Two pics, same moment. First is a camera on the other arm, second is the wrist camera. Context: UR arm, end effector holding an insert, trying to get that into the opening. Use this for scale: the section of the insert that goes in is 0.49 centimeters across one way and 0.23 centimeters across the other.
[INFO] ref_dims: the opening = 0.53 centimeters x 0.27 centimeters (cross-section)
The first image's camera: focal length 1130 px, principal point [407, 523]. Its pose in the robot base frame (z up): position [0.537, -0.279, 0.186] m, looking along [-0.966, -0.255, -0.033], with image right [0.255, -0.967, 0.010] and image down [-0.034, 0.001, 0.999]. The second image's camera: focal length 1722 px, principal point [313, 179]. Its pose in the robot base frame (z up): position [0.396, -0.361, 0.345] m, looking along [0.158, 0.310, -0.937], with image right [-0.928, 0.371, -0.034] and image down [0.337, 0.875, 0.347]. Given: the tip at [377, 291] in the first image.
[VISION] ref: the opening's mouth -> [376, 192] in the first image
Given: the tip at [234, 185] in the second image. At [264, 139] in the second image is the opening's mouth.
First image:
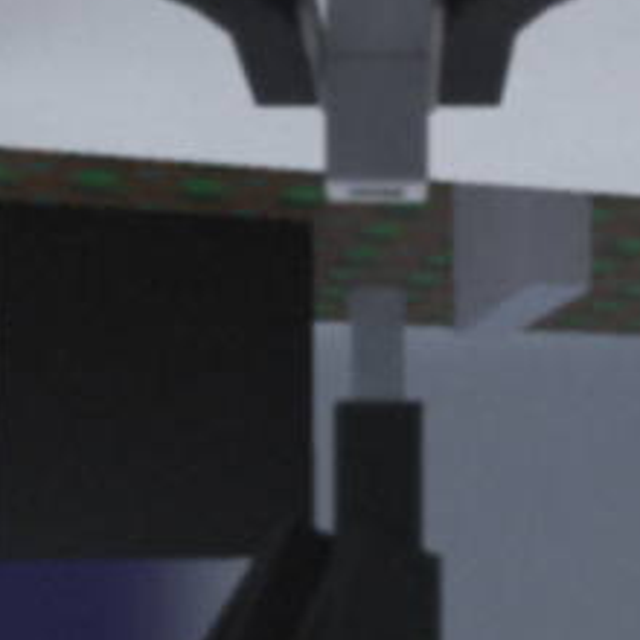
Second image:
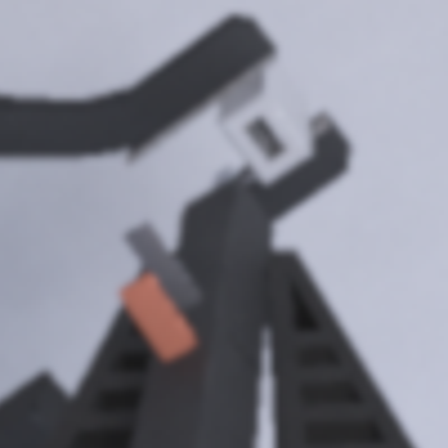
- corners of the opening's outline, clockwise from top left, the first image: [349, 189], [404, 189], [404, 196], [349, 196]
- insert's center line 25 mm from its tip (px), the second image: [222, 270]
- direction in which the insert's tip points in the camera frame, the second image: [0.01, -0.34, 0.94]
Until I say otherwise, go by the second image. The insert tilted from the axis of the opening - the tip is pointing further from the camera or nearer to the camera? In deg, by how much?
1 deg nearer
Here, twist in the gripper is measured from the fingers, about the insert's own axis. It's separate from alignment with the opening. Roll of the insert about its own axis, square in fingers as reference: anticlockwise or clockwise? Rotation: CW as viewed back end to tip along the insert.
anticlockwise
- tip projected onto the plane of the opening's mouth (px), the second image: [236, 158]
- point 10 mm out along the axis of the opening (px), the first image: [376, 297]
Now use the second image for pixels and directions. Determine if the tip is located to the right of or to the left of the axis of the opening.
left
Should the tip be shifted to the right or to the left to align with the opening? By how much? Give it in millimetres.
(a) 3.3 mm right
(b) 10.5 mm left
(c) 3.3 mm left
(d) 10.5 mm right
a
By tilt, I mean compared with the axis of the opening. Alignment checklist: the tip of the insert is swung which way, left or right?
right
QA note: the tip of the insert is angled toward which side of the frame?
Right
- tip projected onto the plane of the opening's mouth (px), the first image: [377, 181]
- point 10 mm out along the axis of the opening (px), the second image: [264, 165]
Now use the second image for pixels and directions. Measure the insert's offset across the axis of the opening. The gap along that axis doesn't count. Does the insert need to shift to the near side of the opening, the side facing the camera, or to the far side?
near
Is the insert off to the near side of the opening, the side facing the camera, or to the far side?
far
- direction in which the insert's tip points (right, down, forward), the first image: [0.00, -1.00, 0.01]
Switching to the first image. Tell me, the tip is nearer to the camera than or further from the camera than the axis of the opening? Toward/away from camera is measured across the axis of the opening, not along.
nearer
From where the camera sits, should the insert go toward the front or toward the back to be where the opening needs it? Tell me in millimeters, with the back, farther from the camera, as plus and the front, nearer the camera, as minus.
+4.2 mm
